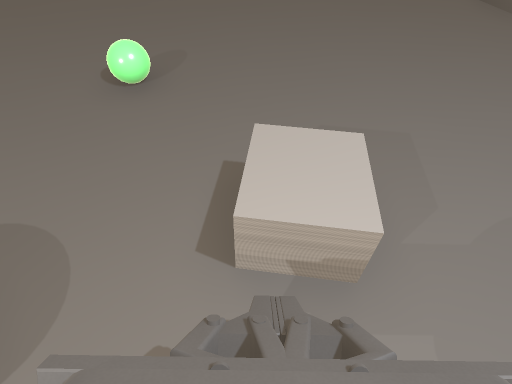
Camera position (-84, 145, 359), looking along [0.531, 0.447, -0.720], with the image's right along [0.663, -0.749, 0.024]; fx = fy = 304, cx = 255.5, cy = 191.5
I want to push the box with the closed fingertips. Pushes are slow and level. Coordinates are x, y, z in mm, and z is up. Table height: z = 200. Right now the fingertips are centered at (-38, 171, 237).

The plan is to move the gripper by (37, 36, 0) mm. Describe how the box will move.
It slides, and turns clockwise by about 10° (seen from above).
